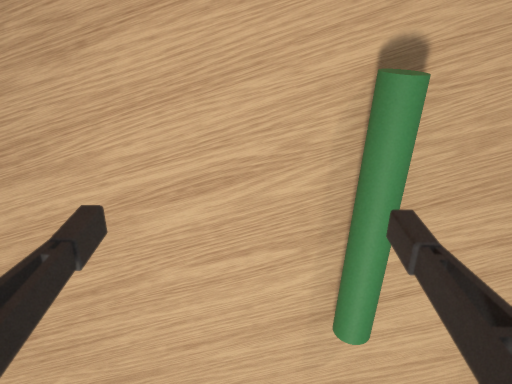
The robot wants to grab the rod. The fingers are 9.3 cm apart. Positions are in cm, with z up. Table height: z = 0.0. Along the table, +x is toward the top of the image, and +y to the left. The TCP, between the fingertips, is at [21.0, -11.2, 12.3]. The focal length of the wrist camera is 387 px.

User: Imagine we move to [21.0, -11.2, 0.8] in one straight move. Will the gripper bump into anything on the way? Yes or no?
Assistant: No

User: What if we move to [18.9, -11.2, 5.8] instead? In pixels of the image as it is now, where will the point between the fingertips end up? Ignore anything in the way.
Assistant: [250, 195]

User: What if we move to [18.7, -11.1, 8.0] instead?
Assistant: [247, 220]
